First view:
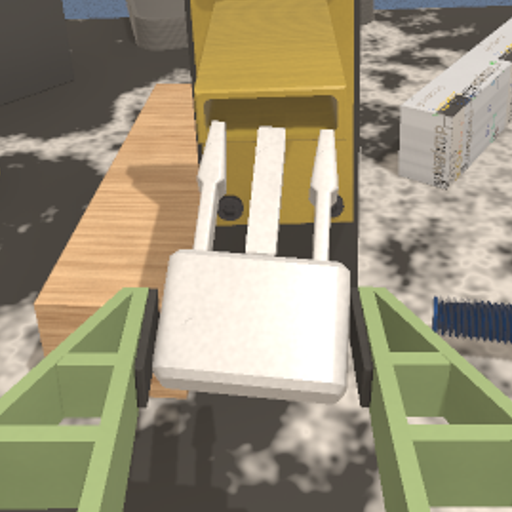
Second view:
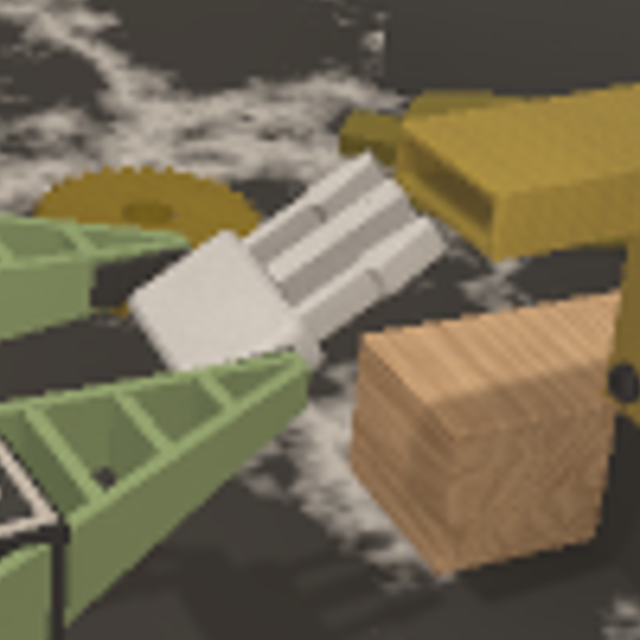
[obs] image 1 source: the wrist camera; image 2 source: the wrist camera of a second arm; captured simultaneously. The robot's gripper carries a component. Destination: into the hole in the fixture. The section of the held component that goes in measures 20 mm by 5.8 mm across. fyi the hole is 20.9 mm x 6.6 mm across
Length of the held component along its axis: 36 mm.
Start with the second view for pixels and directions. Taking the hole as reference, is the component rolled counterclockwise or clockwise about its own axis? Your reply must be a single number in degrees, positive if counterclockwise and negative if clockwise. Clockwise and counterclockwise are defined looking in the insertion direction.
-4
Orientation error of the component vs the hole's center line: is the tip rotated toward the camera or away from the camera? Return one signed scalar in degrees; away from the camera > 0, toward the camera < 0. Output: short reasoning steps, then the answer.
If it were straight, the component would be seen about 59° from end-on
It's seen about 83° from end-on
Its tail end leans 83 - 59 = 24° away from the camera, so its tip points toward the camera
So: -24
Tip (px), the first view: (272, 135)
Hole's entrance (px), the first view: (270, 116)
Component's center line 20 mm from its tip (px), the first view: (260, 263)
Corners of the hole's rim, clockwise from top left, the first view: (202, 99), (337, 94), (337, 133), (206, 137)
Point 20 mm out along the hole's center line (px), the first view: (270, 181)
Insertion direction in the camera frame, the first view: [0.02, -0.40, 0.92]
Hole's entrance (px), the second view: (444, 190)
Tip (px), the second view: (406, 199)
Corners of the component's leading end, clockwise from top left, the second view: (366, 150), (431, 221), (448, 250), (382, 179)
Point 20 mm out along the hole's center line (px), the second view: (309, 214)
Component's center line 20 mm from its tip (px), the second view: (277, 291)
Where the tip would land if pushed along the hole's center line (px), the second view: (445, 192)
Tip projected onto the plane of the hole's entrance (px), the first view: (272, 117)
